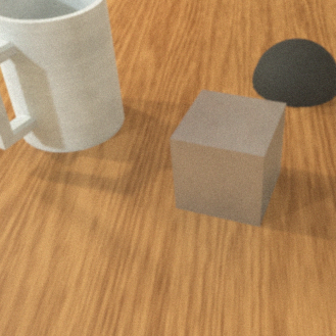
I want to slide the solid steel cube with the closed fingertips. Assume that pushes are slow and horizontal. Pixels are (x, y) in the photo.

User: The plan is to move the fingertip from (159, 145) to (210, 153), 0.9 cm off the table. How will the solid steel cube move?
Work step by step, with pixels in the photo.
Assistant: In the photo, it goes mostly right.
The center of mass is at (230, 156). Projected to the push's height, it's at (230, 177).
The push's line passes above the center of mass.
Pushing right, above the center of mass, turns it clockwise.
Answer: It slides, and turns clockwise by about 35° (seen from above).
